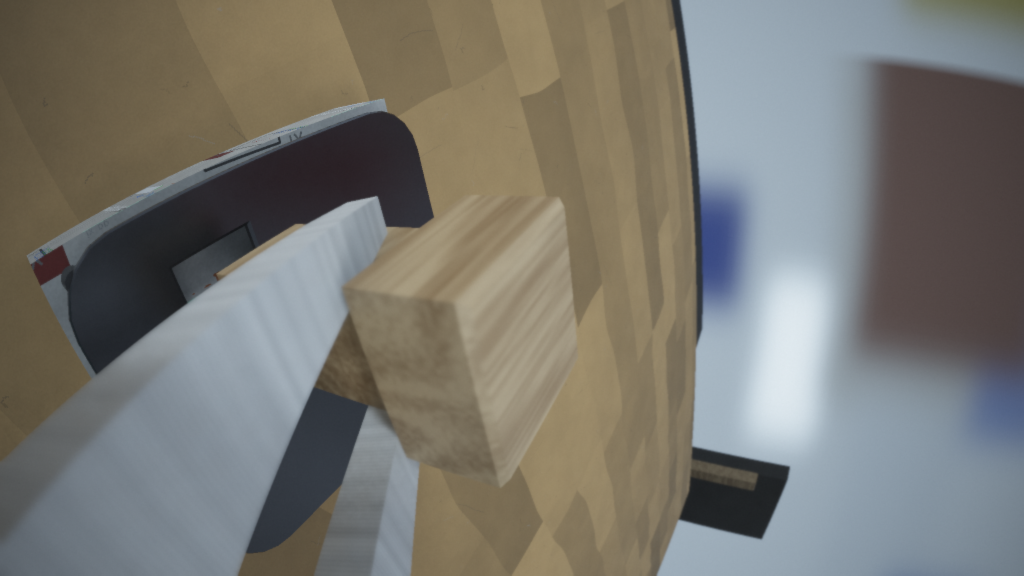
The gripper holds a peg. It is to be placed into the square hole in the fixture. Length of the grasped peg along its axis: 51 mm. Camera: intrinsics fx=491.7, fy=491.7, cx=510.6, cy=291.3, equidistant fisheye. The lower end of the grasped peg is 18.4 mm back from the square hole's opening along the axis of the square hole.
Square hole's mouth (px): [229, 287]
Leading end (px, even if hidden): [272, 293]
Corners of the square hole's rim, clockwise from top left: [172, 268], [248, 224], [279, 303], [212, 350]
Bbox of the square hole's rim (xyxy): [172, 224, 279, 350]
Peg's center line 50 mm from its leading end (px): [528, 338]
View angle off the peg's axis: 37°
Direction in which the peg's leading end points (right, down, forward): [-0.89, -0.10, 0.43]
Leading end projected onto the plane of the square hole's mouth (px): [229, 282]
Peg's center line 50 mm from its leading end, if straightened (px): [508, 352]
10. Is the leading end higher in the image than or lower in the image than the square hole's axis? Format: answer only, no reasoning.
Higher
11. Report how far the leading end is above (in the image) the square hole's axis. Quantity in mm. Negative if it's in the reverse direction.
1.1
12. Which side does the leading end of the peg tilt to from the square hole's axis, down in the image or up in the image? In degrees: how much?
Down, 3°
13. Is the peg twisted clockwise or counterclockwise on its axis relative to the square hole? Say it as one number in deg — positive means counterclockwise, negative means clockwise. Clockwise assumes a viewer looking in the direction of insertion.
0
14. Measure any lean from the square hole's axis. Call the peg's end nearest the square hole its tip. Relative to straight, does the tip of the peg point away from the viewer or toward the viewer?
toward
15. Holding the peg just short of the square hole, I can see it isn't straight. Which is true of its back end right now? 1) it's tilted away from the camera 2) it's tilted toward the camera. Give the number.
1
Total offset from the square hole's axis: 1.1 mm
